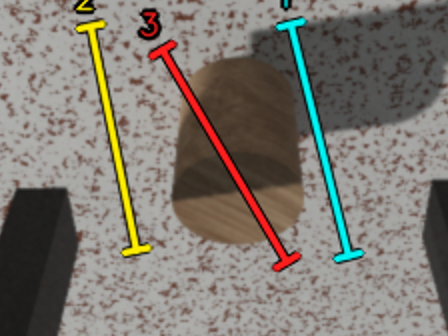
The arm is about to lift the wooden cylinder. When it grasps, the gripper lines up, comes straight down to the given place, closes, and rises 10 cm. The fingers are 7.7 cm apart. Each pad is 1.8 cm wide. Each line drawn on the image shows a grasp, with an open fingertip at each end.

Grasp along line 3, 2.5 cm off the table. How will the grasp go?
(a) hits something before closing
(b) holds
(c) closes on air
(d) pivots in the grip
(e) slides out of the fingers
b
